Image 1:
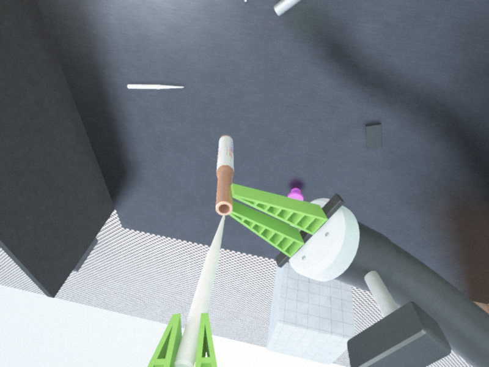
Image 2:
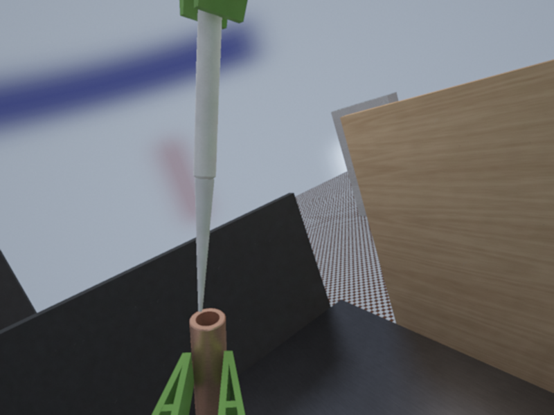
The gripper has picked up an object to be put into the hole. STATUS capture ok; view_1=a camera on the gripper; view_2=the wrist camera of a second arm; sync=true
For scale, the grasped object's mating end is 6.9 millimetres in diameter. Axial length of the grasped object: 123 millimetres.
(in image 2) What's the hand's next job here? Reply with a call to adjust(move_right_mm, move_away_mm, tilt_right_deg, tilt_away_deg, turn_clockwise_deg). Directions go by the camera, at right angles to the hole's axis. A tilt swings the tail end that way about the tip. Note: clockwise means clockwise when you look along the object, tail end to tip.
adjust(2.6, 1.2, -5, -9, 0)
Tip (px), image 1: (224, 215)
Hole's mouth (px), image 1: (224, 208)
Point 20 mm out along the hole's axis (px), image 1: (223, 224)
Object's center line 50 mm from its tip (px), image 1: (213, 254)
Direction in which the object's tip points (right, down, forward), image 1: [0.06, -0.36, 0.93]
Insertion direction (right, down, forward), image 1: [-0.05, -0.49, 0.87]
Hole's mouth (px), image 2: (207, 318)
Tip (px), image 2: (200, 311)
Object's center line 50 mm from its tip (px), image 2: (204, 177)
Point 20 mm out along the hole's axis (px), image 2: (205, 271)
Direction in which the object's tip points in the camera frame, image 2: [-0.06, 0.99, 0.11]
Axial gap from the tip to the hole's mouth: 4.5 mm
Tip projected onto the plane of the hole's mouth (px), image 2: (200, 321)
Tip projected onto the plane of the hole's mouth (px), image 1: (224, 211)
